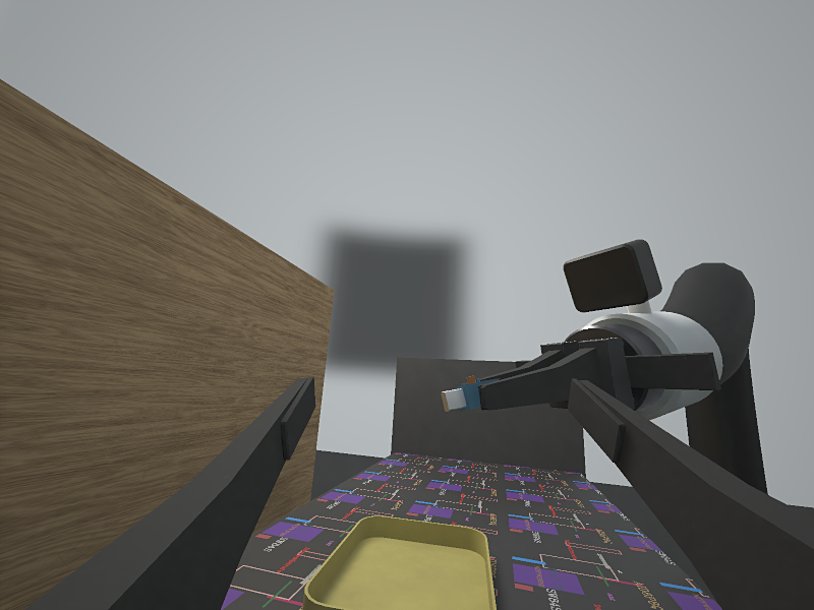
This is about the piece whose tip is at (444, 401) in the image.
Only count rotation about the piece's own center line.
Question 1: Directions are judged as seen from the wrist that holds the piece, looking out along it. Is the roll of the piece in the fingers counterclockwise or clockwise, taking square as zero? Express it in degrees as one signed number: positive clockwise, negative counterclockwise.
11
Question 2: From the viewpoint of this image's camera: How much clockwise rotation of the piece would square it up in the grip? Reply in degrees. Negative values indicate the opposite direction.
11
